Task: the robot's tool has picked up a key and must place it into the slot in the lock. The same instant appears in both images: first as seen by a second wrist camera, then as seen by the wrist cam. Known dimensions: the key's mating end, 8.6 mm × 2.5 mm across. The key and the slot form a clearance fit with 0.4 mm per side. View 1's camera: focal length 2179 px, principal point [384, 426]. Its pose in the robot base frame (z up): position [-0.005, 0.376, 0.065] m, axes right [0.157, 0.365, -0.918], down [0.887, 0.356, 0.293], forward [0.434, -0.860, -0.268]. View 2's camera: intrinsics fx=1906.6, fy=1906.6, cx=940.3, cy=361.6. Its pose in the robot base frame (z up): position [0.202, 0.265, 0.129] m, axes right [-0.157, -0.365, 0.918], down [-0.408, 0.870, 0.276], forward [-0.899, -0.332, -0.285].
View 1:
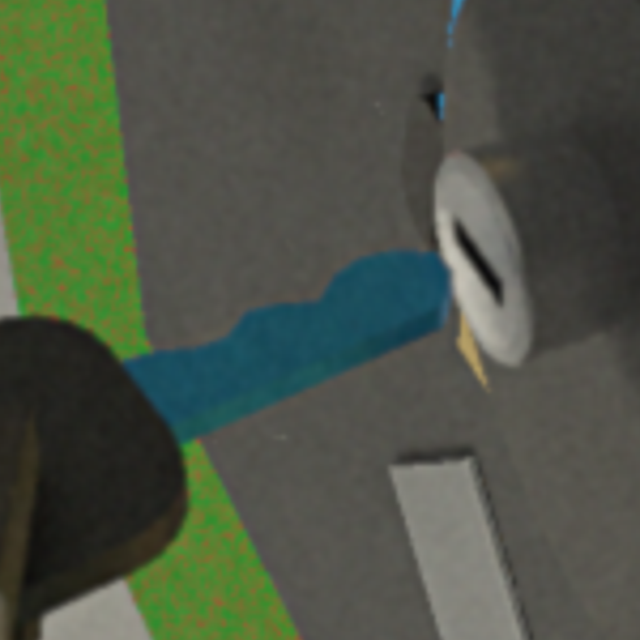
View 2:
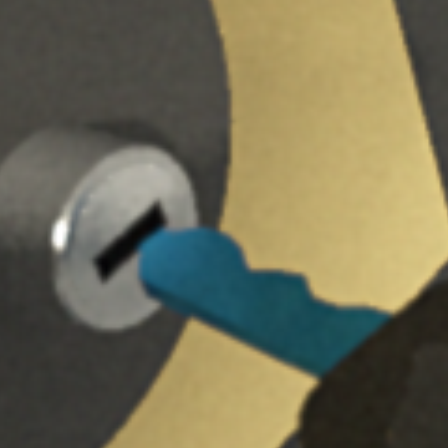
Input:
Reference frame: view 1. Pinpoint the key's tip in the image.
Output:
[445, 271]

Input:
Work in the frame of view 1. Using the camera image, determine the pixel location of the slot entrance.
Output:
[478, 260]

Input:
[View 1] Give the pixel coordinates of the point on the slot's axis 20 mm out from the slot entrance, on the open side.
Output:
[244, 331]

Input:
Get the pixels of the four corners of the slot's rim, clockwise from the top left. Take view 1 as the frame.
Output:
[454, 210], [503, 281], [502, 312], [453, 241]

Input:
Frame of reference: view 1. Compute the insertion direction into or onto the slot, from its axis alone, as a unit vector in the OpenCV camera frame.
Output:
[0.92, -0.29, 0.27]

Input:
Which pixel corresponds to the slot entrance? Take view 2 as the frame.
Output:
[130, 241]

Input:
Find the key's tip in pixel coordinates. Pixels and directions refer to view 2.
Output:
[155, 248]

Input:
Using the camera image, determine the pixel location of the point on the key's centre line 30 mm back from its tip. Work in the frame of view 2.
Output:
[397, 363]

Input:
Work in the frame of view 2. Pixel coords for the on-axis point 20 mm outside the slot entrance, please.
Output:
[308, 298]

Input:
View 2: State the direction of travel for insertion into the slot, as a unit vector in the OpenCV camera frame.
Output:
[-0.92, -0.28, 0.29]

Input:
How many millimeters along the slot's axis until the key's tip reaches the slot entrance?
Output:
2.9 mm

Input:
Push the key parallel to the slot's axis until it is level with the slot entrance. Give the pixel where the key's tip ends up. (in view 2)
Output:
[130, 240]

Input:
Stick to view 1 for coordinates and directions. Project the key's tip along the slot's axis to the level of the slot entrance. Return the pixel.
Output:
[478, 262]

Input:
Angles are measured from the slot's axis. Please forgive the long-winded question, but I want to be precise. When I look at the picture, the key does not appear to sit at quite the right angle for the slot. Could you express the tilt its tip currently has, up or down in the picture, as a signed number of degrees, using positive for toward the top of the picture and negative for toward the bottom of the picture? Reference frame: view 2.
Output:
+6°

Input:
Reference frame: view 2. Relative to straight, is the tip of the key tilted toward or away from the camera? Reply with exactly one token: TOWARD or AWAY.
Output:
AWAY

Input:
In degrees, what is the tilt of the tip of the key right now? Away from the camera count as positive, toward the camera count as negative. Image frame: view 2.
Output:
+6°

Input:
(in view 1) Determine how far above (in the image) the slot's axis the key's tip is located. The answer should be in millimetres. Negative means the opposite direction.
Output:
-0.1
